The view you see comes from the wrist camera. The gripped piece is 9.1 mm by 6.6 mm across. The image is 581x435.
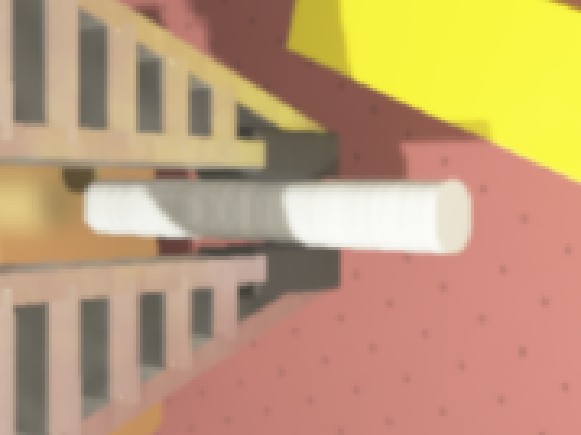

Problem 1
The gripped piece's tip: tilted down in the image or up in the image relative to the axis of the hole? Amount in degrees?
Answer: 0.0 deg
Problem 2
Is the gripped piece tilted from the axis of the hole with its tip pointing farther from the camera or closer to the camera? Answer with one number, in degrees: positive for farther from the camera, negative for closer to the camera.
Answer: 0.0
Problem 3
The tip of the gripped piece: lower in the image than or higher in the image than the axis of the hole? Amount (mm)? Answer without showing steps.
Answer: 7 mm lower
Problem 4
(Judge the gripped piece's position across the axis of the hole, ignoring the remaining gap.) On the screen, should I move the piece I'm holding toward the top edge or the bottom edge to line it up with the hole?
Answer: top
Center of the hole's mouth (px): (81, 166)
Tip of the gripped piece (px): (104, 205)
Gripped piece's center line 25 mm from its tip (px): (190, 208)
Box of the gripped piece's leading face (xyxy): [85, 179, 123, 232]
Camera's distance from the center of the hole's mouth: 19.1 cm
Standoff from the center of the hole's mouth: 8 mm
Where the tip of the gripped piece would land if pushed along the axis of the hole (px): (79, 205)
